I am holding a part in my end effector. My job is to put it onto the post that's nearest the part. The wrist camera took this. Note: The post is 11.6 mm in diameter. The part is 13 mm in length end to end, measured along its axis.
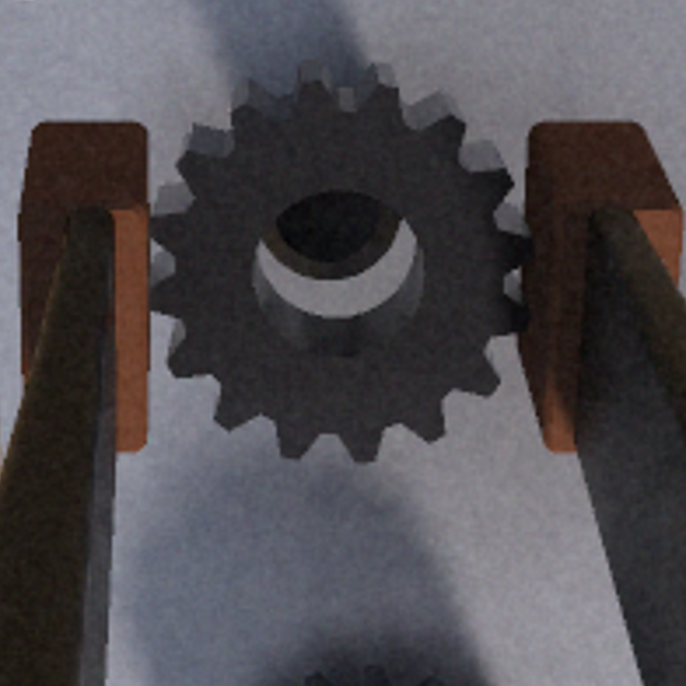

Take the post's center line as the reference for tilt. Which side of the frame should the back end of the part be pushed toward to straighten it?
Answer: Left
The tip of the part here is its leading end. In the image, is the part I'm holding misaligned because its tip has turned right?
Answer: No
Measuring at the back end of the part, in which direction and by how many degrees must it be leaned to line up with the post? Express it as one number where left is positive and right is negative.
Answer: +5°
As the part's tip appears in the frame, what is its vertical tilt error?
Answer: Tip tilted up
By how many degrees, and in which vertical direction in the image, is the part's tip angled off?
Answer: 4° up
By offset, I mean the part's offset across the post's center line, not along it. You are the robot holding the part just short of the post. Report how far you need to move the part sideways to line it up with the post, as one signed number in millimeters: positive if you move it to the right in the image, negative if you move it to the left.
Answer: -0.9 mm
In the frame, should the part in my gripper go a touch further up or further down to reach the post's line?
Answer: up
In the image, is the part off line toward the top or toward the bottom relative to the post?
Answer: Toward the bottom
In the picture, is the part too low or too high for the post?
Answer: It's too low in the picture.
